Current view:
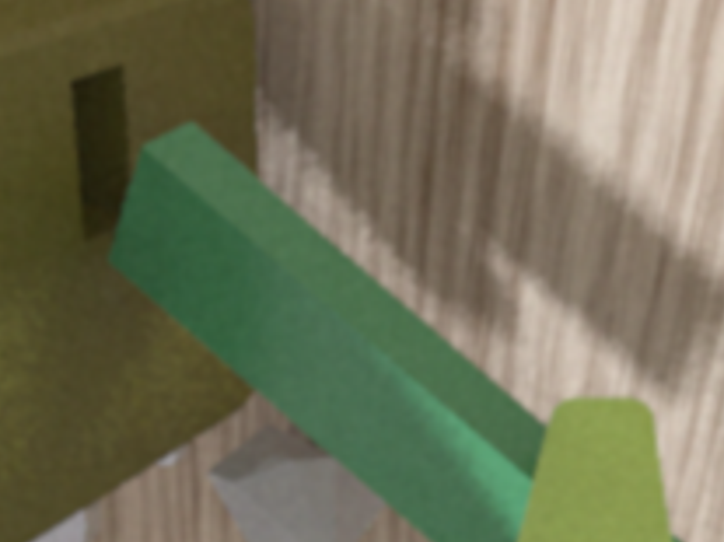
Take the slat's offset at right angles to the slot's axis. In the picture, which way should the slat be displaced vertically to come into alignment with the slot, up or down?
Up

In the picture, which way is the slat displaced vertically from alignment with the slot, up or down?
Down

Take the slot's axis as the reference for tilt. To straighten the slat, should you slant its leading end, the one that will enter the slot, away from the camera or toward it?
away

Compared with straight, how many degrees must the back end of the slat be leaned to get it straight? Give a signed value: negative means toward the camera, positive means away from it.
-14°

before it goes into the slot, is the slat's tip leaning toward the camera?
yes

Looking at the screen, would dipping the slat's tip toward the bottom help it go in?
Yes

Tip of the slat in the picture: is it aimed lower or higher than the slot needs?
higher

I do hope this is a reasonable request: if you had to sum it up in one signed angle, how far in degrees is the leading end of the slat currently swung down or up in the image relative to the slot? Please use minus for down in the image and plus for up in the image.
+21°

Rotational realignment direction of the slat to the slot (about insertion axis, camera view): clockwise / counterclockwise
clockwise

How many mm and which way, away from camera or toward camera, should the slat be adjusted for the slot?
2.2 mm toward the camera.
